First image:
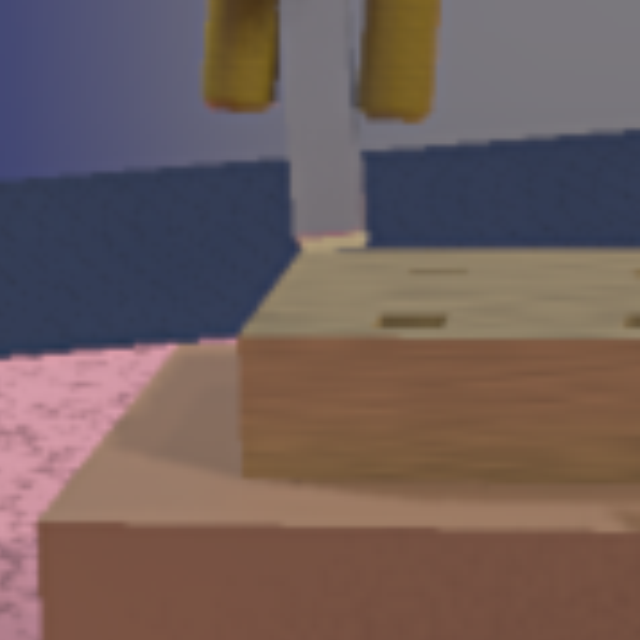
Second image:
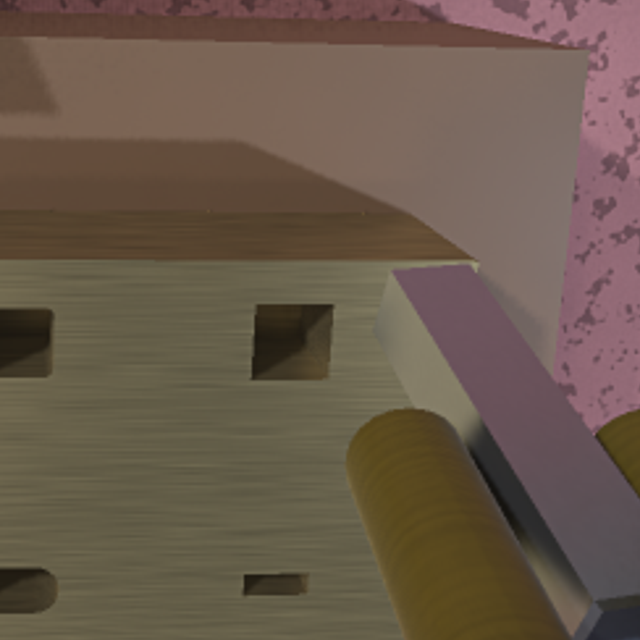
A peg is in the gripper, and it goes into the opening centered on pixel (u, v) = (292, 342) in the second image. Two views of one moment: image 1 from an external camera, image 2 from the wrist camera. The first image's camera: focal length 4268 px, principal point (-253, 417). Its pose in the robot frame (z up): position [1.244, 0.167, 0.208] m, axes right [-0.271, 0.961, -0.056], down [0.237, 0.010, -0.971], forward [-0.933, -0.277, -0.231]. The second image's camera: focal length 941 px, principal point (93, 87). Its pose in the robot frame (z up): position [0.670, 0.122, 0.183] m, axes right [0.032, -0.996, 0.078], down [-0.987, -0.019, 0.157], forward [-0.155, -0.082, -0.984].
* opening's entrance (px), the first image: (410, 321)
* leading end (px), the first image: (331, 243)
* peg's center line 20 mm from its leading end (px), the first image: (322, 110)
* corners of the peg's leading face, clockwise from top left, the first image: (299, 240), (356, 234), (363, 245), (307, 251)
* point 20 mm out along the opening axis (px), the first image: (408, 189)
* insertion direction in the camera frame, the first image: [0.06, 0.97, 0.23]
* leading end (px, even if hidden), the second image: (417, 293)
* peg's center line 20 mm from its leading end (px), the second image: (510, 440)
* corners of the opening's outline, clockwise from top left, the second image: (255, 304), (334, 304), (328, 379), (251, 380)
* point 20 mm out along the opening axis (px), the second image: (344, 419)
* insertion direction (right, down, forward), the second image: [-0.08, -0.16, 0.98]
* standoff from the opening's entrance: 14.4 mm
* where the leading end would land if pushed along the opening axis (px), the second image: (371, 252)
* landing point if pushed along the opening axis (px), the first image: (334, 338)
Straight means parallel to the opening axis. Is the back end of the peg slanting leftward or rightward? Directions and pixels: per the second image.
It slants rightward.
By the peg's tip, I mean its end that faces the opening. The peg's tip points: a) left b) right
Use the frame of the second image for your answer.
a
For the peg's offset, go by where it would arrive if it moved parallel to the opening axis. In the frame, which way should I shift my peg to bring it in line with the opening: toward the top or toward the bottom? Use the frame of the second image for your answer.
bottom
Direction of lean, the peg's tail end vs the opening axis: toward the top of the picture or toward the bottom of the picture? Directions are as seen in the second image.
down
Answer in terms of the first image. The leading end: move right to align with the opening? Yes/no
yes
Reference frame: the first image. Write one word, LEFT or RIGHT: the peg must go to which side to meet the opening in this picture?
RIGHT
